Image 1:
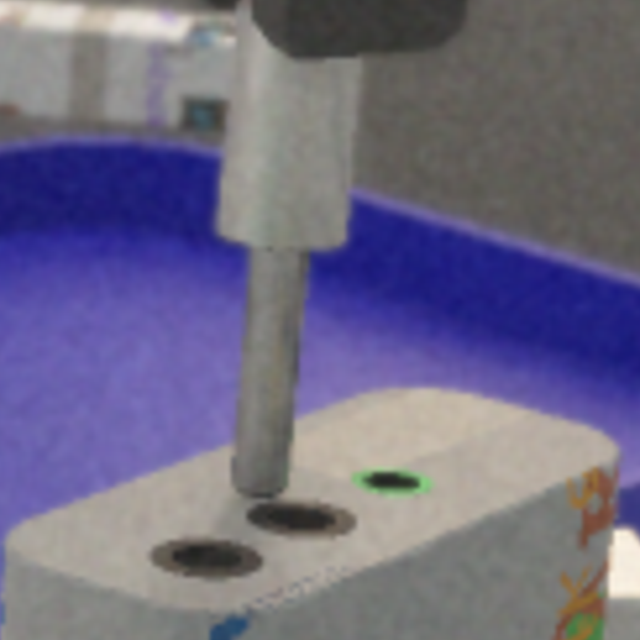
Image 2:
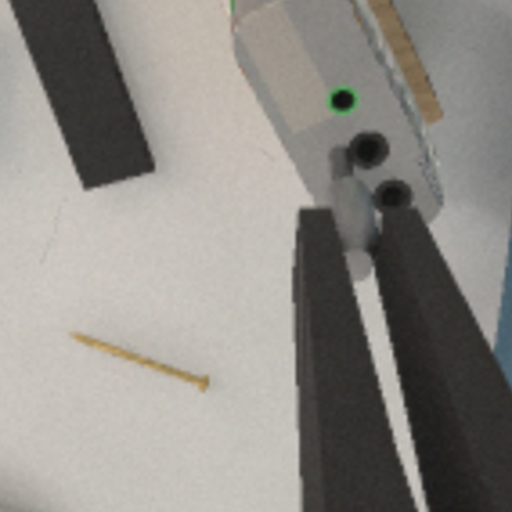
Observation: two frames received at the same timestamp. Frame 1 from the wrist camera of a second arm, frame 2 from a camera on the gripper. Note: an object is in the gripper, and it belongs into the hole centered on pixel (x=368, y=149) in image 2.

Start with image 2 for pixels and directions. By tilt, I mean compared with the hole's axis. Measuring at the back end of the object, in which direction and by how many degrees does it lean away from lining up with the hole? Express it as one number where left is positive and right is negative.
+2°
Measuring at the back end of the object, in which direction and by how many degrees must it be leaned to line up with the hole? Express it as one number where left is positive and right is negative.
-2°
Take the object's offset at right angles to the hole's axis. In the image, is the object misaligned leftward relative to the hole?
Yes
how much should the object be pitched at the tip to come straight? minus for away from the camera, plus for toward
+3°
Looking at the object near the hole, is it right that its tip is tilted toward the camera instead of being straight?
No
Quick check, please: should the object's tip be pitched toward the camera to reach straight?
Yes
